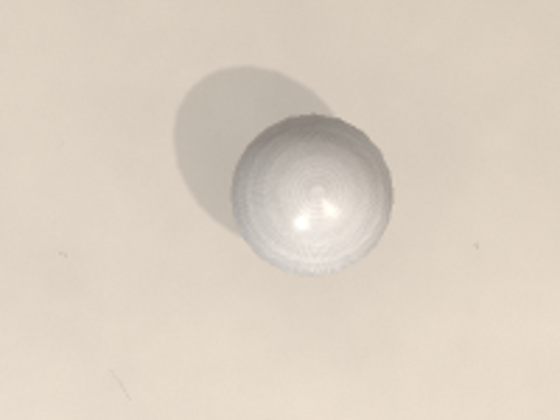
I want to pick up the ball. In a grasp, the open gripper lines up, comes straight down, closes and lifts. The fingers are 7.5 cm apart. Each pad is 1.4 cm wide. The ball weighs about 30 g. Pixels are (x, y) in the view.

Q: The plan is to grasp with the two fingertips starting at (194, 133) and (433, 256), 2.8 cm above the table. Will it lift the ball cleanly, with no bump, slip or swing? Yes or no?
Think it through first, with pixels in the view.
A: Way in: clear.
The fingers overlap it by 1.8 cm from their tips.
Width at the pads: 4.3 cm
Once gripped, the pads press on it about 10° from head-on.
Weight: about 30 g
Center of mass: (311, 195), 0.1 cm horizontally from the middle of where it's gripped
The pads can hold that.
Answer: Yes
